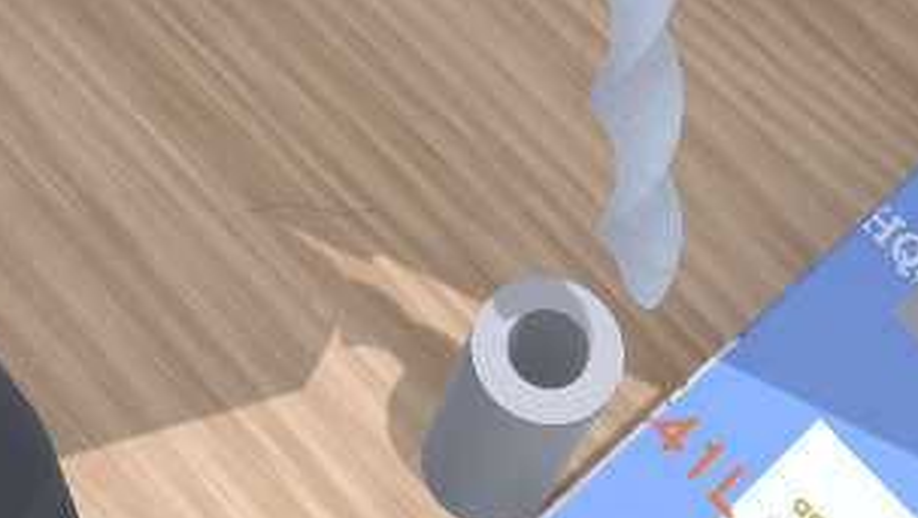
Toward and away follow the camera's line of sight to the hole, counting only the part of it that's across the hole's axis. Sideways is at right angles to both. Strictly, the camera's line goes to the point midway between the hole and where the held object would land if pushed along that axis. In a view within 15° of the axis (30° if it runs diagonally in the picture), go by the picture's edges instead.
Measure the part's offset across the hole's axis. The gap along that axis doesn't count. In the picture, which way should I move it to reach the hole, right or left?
left
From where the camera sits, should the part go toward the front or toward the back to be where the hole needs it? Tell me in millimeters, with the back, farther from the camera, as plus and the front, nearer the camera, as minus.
-2 mm
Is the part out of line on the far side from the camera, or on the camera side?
On the far side from the camera, 2 mm.
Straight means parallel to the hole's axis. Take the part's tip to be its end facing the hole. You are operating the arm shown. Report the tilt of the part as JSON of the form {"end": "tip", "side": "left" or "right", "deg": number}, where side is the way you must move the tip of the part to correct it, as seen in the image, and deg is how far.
{"end": "tip", "side": "left", "deg": 16.1}
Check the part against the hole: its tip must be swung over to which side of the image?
Left
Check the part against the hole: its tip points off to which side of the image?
Right
